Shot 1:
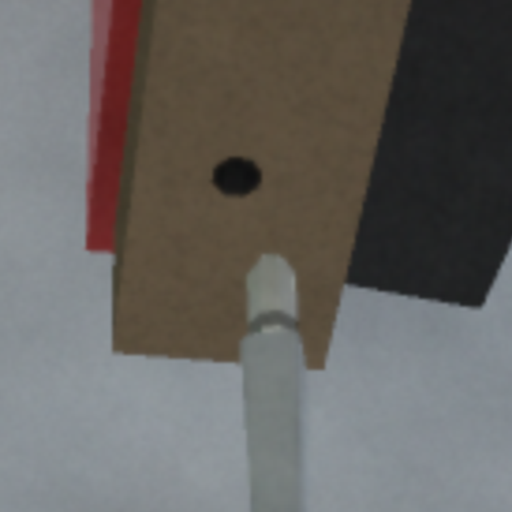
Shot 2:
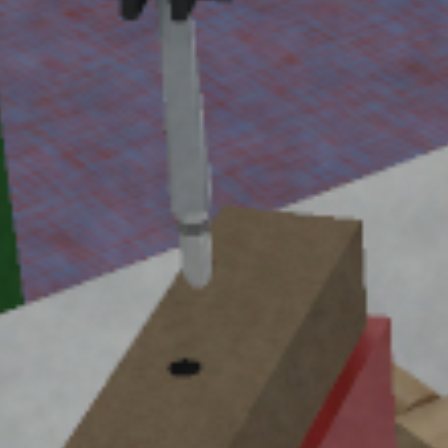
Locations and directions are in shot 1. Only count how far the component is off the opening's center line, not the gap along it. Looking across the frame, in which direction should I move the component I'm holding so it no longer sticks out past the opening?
To the left.

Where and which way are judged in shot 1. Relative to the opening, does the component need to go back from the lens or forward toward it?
Back from the lens, 0.9 mm.

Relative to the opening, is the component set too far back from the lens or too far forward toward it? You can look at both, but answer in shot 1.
Too far forward toward the lens, 0.9 mm.
